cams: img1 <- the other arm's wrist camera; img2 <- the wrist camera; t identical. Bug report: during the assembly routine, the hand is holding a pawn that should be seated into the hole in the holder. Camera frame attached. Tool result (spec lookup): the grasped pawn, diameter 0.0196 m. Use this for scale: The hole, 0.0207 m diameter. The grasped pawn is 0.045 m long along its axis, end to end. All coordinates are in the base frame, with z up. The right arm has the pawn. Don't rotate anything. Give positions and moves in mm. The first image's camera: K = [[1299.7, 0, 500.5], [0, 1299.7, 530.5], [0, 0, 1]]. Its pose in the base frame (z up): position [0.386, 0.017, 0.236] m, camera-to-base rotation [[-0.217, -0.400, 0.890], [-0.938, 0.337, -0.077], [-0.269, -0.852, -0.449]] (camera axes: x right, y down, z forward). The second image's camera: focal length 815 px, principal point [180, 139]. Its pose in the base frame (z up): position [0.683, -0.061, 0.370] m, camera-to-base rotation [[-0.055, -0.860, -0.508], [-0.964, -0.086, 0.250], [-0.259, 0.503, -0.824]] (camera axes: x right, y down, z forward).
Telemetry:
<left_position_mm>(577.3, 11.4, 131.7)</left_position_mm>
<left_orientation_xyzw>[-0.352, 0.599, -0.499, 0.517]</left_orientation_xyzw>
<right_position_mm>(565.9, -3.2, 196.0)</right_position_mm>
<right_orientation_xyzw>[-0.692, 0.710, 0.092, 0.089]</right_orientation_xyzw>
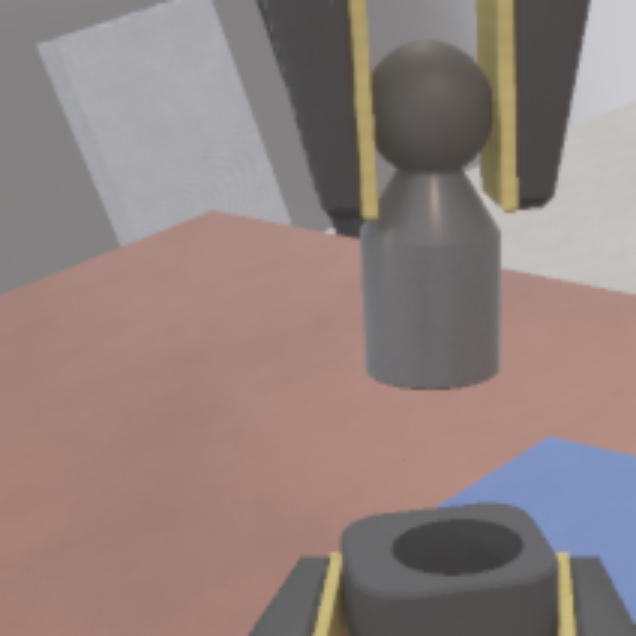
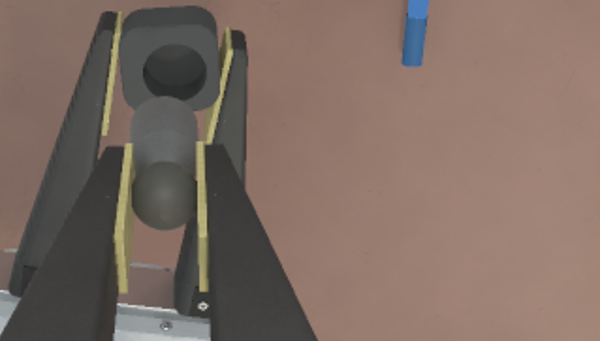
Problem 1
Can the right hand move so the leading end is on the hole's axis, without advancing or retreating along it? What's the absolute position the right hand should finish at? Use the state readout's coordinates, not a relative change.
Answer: (568.1, -6.1, 195.2)

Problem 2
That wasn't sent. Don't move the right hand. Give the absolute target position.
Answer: (565.9, -3.2, 196.0)
